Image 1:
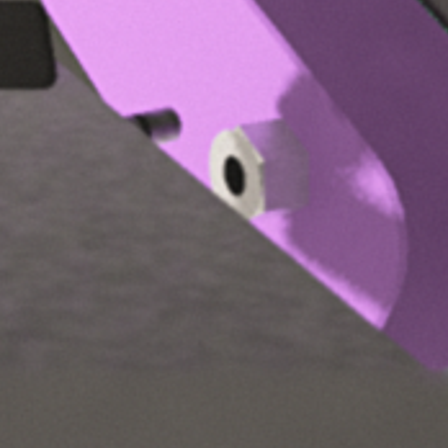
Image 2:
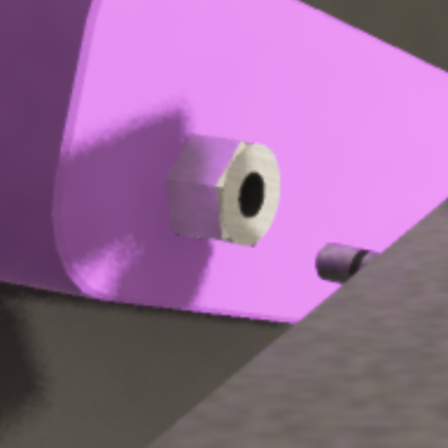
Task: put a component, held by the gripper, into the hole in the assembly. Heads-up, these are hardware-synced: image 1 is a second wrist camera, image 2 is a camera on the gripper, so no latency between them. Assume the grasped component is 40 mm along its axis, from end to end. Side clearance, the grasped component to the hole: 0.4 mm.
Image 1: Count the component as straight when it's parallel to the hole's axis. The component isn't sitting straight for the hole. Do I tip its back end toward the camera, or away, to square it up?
Away
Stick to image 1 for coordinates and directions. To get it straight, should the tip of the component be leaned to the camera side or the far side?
Lean it 6° to the camera side.
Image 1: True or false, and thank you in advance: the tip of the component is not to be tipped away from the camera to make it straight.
True
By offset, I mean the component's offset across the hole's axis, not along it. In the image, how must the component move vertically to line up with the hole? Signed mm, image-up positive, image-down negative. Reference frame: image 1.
-6.1 mm
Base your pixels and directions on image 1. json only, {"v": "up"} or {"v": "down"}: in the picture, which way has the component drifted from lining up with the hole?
{"v": "up"}
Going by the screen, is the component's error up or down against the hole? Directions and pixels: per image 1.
The error is up on the screen.
